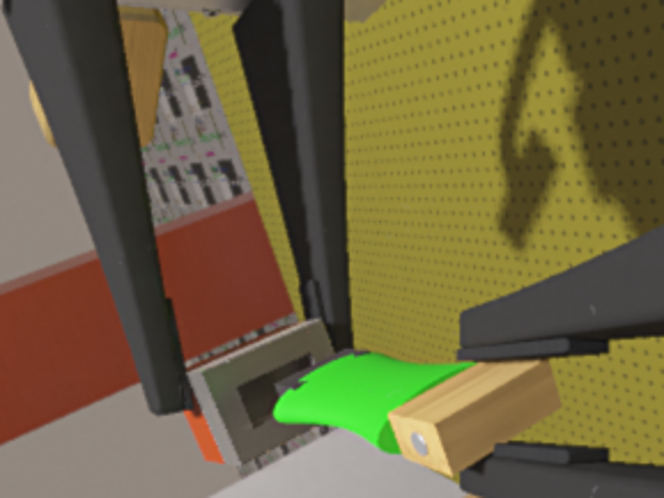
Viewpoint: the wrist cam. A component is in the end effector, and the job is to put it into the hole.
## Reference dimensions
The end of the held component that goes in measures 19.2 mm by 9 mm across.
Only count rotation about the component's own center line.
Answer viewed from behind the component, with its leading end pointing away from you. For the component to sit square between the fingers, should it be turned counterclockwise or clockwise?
Clockwise
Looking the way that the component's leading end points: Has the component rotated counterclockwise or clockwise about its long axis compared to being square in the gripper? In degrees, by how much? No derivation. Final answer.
26° counterclockwise
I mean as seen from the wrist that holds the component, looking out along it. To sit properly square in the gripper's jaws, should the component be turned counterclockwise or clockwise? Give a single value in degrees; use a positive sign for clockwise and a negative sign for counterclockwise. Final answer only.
26
